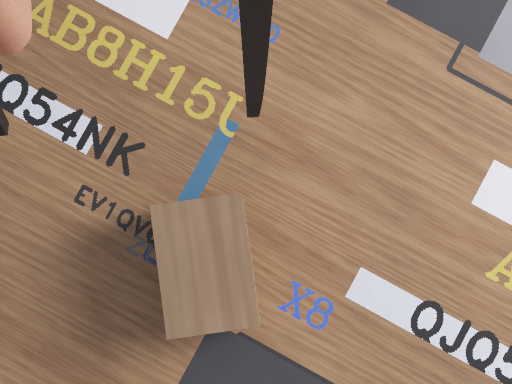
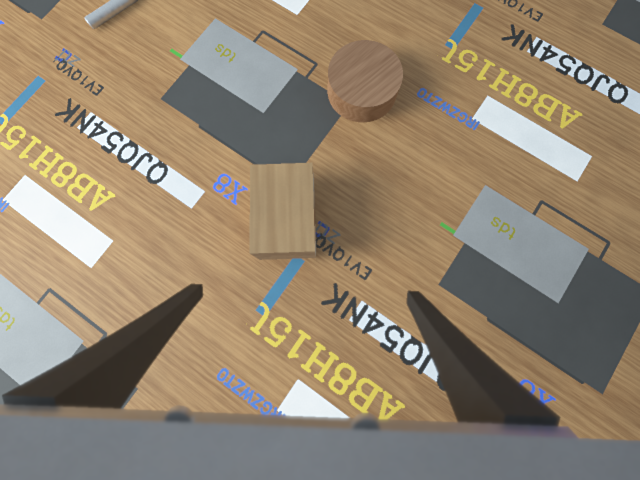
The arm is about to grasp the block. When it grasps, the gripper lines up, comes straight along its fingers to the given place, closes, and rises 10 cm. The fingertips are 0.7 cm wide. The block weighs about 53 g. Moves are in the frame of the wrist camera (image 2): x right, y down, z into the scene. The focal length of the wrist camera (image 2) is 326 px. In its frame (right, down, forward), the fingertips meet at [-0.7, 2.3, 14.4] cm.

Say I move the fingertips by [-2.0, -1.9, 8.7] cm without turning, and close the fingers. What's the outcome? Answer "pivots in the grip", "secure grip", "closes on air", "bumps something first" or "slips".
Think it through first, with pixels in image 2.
Open fingertips: [219, 244] and [346, 248]
Their height above the table: 1.5 cm
Way in: clear.
The fingers overlap it by 2.1 cm from their tips.
Width at the pads: 4.2 cm
Once gripped, the pads press on it head-on.
Weight: about 53 g
Center of mass: [284, 213]
The pads can hold that.
Answer: secure grip

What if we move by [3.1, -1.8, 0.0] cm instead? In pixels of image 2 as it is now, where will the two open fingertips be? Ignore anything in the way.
[273, 248] and [478, 254]

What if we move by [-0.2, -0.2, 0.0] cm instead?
[199, 285] and [403, 291]

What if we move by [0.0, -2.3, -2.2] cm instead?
[183, 237] and [423, 244]

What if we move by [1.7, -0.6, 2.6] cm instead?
[253, 271] and [427, 277]

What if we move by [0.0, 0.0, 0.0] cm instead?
[203, 289] and [407, 296]

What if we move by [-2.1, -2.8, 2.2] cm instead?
[178, 227] and [354, 232]

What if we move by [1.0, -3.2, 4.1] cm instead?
[245, 222] and [404, 226]
